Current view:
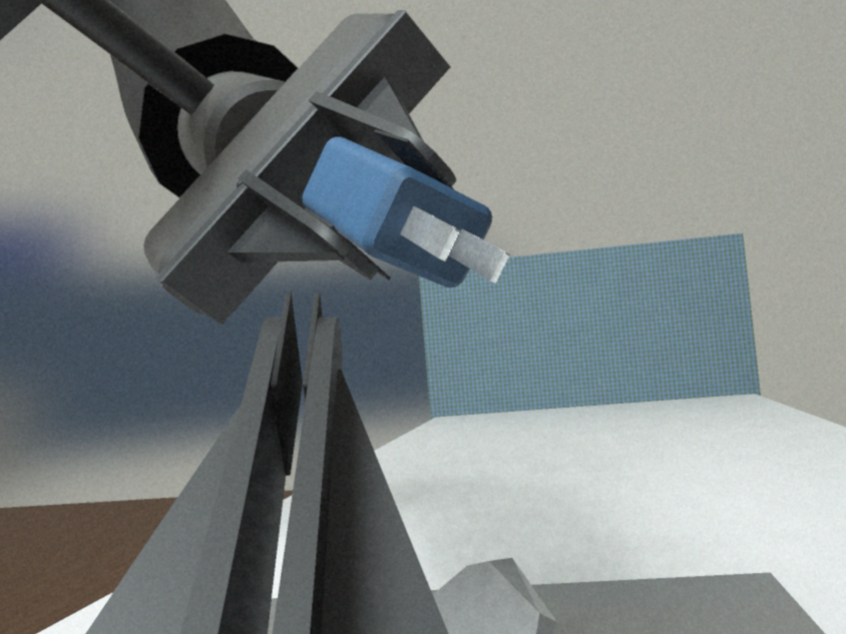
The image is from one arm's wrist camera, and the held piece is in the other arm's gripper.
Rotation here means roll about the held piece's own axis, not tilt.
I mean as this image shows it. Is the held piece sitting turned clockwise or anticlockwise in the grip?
Anticlockwise
